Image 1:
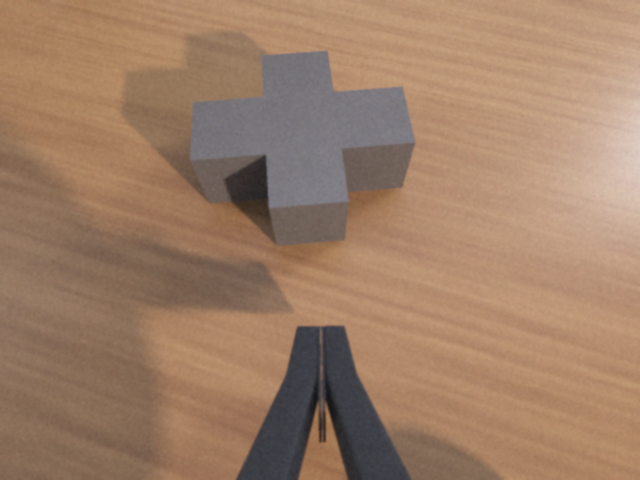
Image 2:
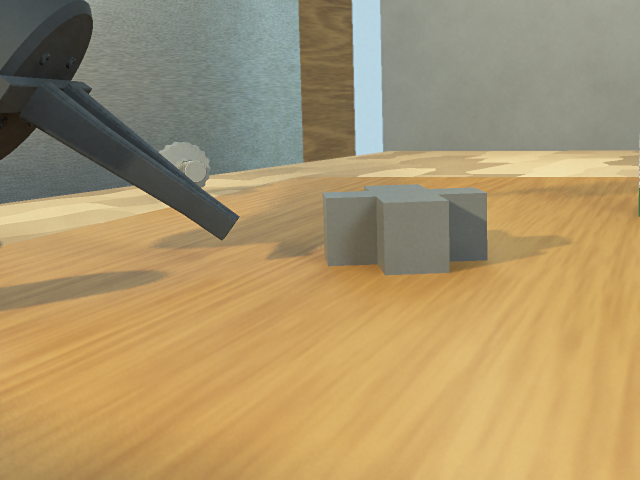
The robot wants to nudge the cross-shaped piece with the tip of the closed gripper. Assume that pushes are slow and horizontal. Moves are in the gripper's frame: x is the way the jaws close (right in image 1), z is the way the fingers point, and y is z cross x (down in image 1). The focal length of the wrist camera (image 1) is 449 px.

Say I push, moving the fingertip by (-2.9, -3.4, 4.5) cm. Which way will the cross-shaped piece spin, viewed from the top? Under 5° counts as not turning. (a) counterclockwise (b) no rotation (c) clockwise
c

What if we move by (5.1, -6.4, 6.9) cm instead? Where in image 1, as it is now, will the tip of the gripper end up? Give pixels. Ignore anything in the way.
(459, 70)

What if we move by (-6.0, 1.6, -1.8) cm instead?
(98, 435)

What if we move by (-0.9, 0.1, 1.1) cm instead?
(291, 320)

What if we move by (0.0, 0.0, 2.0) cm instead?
(319, 298)
